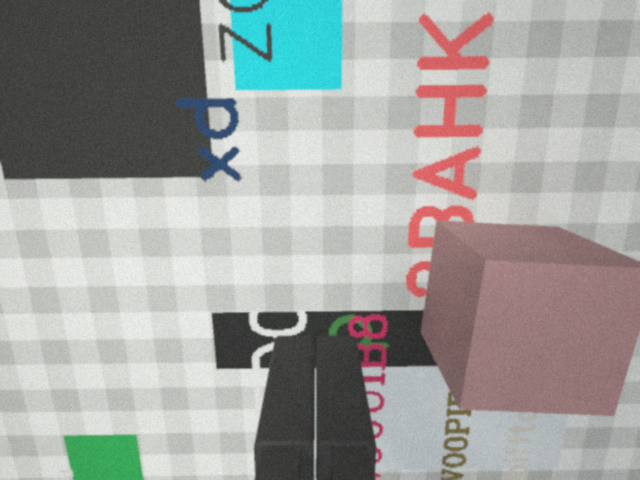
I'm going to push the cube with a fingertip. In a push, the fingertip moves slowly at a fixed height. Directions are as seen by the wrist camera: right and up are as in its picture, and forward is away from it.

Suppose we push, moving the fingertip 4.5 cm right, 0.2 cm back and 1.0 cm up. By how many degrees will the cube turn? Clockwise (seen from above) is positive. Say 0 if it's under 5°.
0

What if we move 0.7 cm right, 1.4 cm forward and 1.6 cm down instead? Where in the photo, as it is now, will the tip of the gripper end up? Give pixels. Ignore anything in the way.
(341, 392)

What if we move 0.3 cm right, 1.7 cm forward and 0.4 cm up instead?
(326, 321)

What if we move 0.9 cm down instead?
(315, 385)
